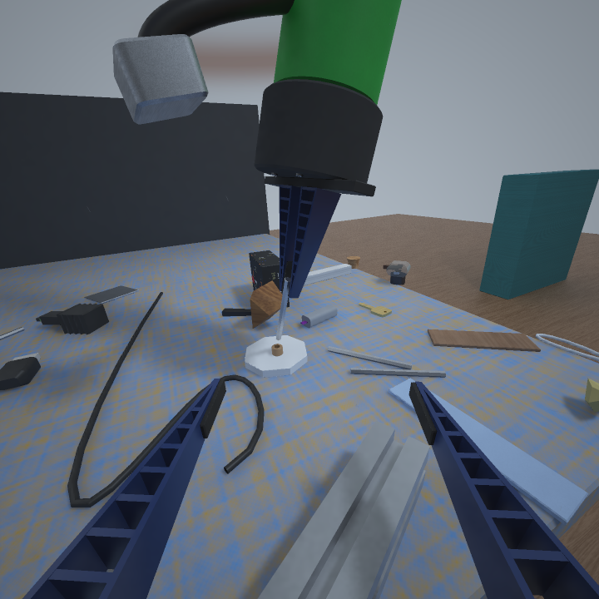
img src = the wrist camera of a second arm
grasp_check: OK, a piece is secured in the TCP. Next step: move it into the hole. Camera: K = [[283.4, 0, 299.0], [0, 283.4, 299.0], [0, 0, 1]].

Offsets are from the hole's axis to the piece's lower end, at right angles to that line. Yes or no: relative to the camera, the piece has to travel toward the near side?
Yes
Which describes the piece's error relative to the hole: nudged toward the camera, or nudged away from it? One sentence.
It's nudged away from the camera.
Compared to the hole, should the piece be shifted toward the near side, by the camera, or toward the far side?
Toward the near side, 4 mm.
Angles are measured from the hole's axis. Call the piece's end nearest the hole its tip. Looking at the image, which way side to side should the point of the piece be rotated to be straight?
Right
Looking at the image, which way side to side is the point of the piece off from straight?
Left
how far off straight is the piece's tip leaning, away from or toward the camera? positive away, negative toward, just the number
+26.1°
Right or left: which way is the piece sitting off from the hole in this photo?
right
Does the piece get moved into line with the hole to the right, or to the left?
left
